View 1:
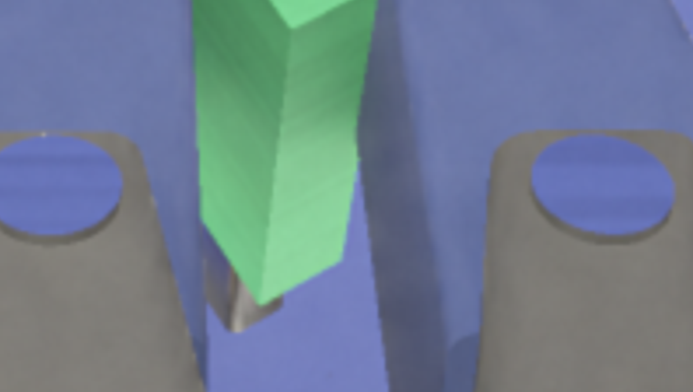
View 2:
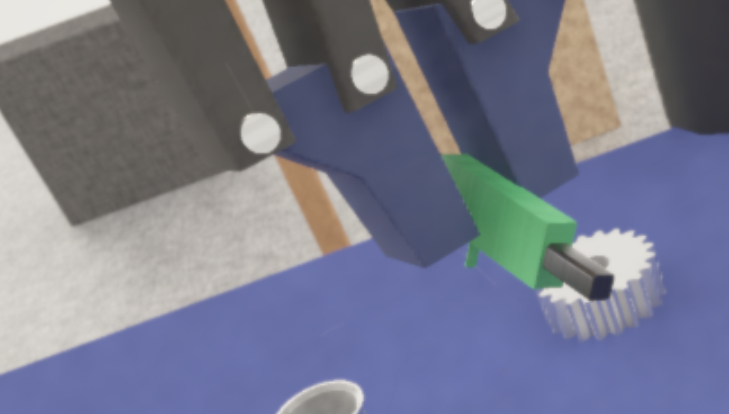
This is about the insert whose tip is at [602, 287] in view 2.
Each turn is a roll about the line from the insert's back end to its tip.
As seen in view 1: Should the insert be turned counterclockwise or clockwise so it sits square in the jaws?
Clockwise

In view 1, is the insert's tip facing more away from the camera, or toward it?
Away

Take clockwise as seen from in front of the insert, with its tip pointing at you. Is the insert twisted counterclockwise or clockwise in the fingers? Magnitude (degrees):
30° clockwise

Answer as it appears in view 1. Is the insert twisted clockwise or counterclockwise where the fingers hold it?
Counterclockwise
